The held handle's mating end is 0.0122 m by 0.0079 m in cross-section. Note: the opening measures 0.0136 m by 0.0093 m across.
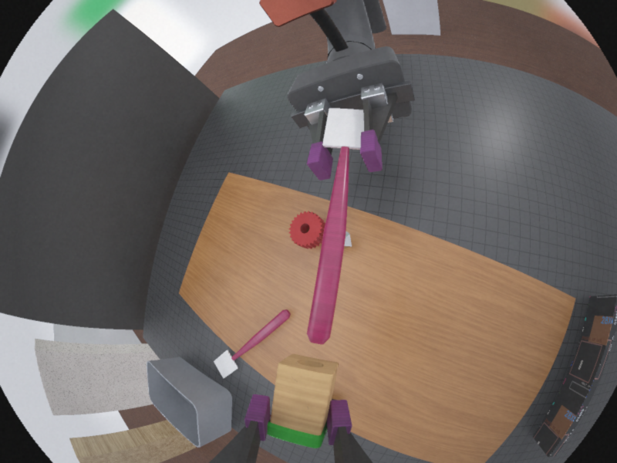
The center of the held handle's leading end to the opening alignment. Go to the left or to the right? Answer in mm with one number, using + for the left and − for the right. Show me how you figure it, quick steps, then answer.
Leading end at [317, 342], opening at [310, 363]
Gap along the axis ≈ 10.8 mm
Pushed straight in, it lands at [313, 361]
Its miss has a component of 3.3 px to the right
Scale that way ≈ 1.97 px/mm
Offset = 3.3 / 1.97 = 1.7 mm
=> 1.7
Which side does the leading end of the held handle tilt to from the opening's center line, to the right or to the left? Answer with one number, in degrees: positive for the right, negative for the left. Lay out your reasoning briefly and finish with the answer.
Leading end at [317, 342]
50 mm back along its center line: [332, 249]
If it were straight, that would be at [330, 248]
The difference has a component of 2.1 px to the right
At about 1.88 px/mm, that's 2.1 / 1.88 = 1.1 mm
Its back end leans asin(1.1 / 50) = 1° that way, so its leading end points to the left
=> -1
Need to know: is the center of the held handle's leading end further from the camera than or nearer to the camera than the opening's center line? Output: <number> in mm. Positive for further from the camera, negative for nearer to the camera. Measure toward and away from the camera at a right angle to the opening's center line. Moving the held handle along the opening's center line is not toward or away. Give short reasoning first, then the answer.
Leading end at [317, 342], opening at [310, 363]
Gap along the axis ≈ 10.8 mm
Pushed straight in, it lands at [313, 361]
Its miss has a component of 2.0 px further from the camera
Scale that way ≈ 0.58 px/mm
Offset = 2.0 / 0.58 = 3.4 mm
=> 3.4
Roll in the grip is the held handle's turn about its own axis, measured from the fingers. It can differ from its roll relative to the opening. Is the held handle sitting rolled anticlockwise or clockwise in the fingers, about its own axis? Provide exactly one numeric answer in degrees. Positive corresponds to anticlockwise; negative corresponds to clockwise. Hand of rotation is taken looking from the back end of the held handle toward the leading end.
21
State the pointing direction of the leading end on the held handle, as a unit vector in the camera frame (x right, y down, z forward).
[-0.17, 0.95, -0.28]
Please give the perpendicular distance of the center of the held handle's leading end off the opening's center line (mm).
3.9 mm
